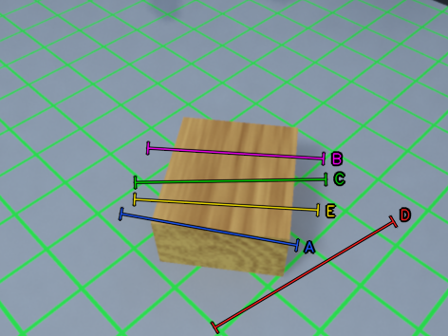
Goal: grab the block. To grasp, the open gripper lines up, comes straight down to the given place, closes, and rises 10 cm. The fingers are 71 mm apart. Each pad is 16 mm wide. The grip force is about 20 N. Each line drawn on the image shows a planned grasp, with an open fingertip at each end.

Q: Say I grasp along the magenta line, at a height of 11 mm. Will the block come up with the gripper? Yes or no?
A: Yes
